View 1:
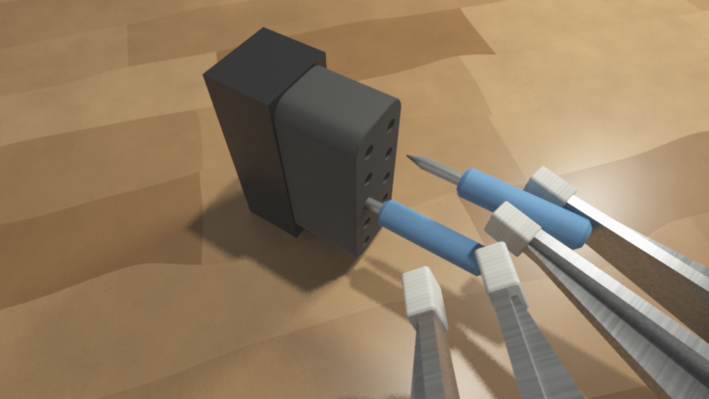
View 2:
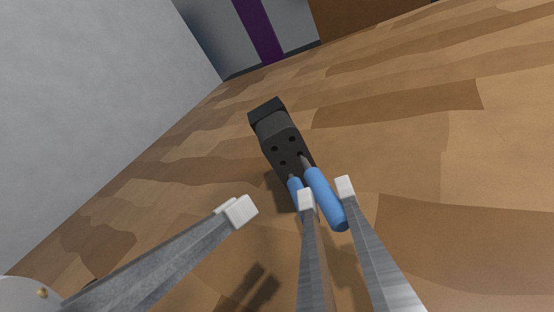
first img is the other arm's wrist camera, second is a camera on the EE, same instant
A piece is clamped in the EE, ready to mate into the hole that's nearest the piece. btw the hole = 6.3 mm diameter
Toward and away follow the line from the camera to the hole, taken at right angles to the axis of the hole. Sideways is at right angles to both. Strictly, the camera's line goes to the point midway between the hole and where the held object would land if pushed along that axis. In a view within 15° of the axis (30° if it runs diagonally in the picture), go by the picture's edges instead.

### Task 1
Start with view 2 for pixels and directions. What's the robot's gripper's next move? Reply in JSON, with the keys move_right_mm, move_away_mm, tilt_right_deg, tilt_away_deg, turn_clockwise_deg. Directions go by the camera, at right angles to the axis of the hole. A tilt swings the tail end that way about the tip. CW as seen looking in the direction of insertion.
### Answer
{"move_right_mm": 0.1, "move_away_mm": 4.6, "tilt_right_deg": 0, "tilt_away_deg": 0, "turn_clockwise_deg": 0}
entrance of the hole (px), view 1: [388, 153]
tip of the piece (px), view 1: [406, 155]
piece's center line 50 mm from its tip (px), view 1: [520, 207]
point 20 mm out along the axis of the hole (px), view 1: [429, 172]
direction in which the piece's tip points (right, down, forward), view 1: [-0.85, -0.43, 0.31]
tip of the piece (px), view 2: [300, 155]
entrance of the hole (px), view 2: [299, 154]
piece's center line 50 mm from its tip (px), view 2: [324, 195]
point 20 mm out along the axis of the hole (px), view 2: [307, 166]
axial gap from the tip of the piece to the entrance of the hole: 8.5 mm
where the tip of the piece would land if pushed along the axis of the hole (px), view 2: [297, 150]
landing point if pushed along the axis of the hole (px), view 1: [388, 146]

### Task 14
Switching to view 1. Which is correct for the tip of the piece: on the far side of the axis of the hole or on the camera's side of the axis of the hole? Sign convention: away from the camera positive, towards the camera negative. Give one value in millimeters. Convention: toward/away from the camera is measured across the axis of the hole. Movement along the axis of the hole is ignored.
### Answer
-3.7

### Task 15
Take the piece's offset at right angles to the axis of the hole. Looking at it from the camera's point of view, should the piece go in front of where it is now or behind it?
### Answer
behind
